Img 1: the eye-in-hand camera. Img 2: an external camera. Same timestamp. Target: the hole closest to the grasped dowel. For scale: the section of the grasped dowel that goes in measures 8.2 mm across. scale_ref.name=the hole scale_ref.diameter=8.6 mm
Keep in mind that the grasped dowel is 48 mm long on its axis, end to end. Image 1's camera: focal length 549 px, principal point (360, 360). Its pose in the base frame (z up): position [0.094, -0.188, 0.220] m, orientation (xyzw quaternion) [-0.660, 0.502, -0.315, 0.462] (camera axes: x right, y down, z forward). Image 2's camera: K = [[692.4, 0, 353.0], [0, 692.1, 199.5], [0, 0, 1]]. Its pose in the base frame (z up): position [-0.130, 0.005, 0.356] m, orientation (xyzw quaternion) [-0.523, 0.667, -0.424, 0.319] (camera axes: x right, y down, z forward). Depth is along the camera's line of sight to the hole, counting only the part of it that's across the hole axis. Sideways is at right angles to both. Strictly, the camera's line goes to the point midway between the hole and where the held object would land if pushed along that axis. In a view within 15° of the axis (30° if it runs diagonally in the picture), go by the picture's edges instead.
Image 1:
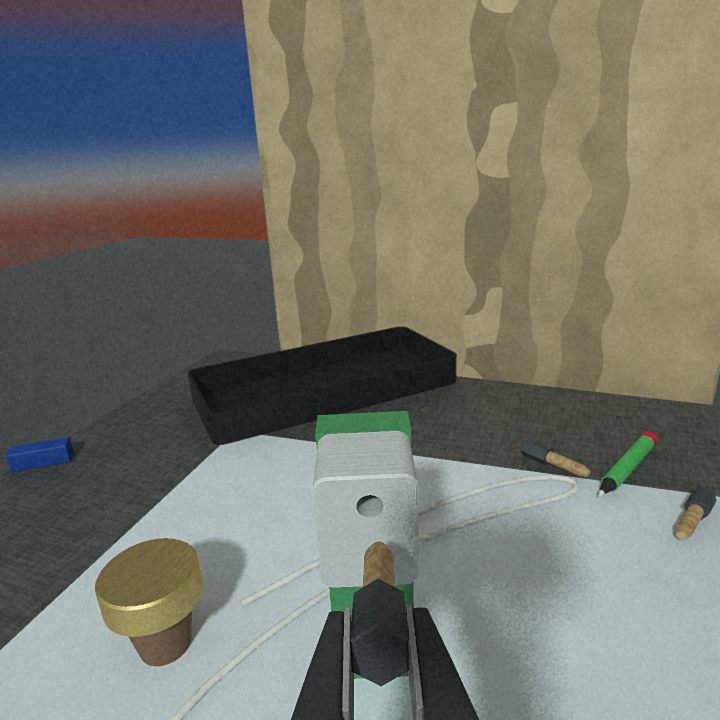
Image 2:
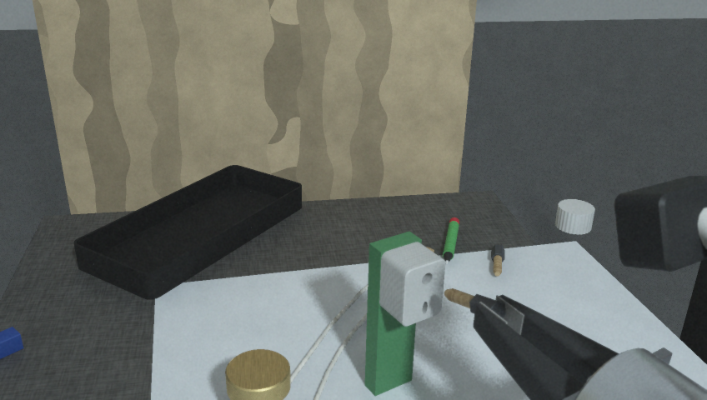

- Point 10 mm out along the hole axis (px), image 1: (370, 527)
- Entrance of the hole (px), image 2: (427, 278)
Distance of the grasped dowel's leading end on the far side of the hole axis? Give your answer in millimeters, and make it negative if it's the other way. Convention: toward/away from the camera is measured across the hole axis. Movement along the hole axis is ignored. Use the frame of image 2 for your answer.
+2
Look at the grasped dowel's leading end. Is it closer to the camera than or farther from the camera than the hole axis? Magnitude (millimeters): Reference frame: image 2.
2 mm farther
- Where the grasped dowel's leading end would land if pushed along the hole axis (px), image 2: (429, 279)
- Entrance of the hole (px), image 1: (369, 506)
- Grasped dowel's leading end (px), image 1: (378, 549)
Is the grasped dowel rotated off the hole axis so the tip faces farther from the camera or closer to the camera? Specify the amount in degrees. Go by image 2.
13 degrees farther
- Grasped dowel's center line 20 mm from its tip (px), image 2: (467, 300)
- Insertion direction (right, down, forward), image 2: [-0.54, -0.38, 0.76]
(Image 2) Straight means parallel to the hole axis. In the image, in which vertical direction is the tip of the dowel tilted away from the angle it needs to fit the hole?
Down
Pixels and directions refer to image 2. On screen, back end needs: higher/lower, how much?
Lower, 11°
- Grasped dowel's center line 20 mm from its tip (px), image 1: (379, 585)
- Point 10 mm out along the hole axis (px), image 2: (436, 285)
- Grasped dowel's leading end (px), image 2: (447, 293)
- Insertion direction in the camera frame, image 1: [-0.01, -0.37, 0.93]
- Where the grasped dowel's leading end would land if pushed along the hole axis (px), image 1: (376, 509)
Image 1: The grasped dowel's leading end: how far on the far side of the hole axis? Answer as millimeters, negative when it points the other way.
+1
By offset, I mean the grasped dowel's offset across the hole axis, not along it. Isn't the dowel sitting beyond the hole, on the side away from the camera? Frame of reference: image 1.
Yes
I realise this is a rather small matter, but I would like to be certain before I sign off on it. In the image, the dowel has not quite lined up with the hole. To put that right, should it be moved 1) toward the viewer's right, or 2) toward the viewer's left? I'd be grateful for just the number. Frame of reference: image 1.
2
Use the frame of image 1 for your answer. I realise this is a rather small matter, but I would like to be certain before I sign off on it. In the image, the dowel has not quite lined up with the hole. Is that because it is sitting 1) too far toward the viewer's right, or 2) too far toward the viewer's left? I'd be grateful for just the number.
1
